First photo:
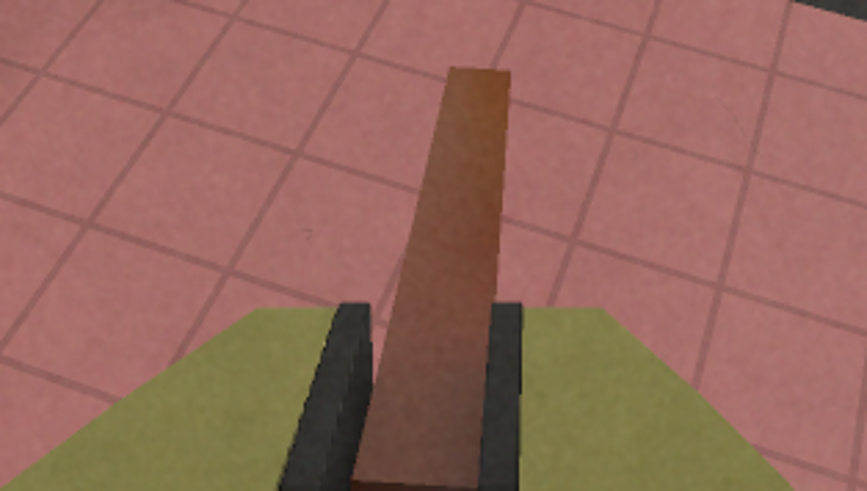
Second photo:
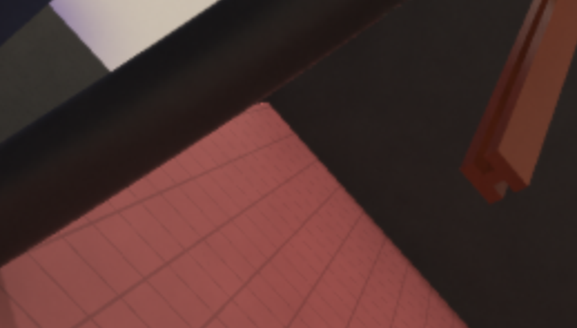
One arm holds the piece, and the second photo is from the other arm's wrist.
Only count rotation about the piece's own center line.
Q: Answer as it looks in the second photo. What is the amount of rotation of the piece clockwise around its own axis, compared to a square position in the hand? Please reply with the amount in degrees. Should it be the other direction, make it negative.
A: -4.1

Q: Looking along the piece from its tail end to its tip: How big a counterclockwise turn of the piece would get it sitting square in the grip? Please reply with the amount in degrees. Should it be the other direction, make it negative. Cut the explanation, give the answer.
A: 4.1

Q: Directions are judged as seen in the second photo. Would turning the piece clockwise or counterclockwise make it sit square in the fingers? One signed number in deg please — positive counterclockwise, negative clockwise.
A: -4.1
